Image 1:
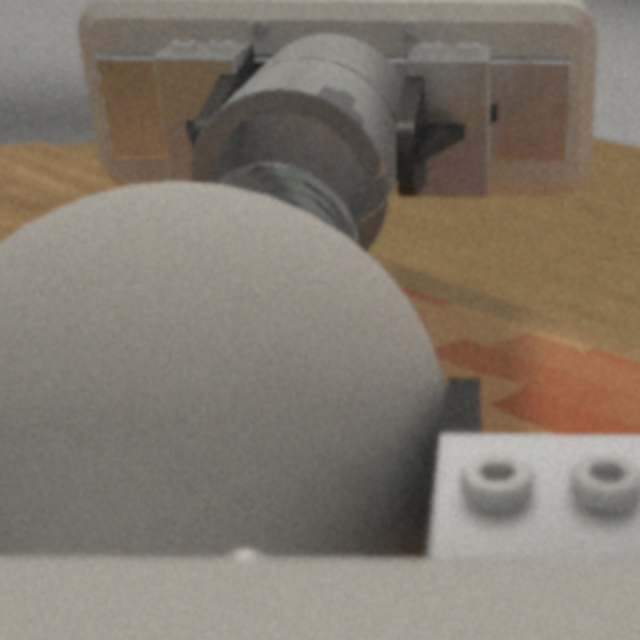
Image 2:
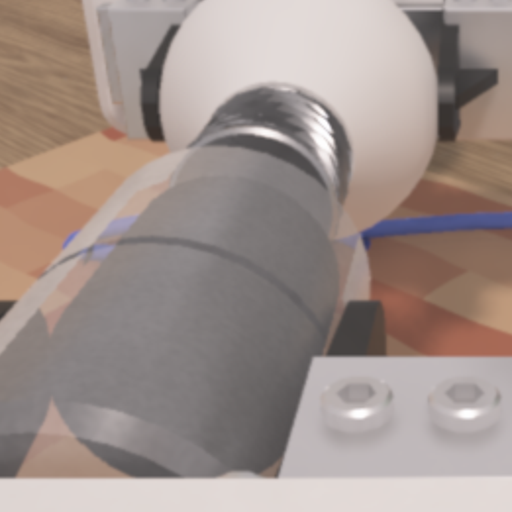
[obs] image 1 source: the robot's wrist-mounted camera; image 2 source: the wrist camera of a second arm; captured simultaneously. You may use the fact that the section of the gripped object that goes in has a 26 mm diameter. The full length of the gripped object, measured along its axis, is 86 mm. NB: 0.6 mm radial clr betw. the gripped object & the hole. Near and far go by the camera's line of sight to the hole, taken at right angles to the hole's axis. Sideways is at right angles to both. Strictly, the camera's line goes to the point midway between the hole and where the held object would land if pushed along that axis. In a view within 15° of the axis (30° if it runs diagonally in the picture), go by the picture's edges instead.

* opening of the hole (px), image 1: [288, 190]
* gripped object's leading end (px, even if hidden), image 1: [277, 239]
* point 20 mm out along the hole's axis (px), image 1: [266, 228]
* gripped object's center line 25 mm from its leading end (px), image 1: [249, 308]
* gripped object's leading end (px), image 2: [252, 210]
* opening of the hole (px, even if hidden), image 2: [233, 275]
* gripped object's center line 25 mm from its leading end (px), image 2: [278, 158]
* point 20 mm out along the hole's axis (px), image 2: [263, 215]
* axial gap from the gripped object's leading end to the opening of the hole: 23.4 mm
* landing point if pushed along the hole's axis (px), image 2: [215, 280]
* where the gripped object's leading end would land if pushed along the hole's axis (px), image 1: [302, 193]
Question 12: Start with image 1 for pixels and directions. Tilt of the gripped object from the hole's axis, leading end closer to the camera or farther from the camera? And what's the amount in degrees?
0°
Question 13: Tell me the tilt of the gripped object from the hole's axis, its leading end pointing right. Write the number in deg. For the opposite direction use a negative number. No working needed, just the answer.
-2
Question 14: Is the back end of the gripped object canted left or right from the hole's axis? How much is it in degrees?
2° right
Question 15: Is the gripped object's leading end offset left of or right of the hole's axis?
right
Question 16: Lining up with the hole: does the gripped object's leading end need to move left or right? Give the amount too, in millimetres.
2.3 mm left
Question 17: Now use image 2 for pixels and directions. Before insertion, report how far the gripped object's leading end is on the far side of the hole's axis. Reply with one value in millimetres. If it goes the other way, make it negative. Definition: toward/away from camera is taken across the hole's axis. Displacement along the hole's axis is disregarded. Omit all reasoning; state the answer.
1.7
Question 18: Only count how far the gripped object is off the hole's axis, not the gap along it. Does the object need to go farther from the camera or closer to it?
Closer to the camera, by 1.7 mm.
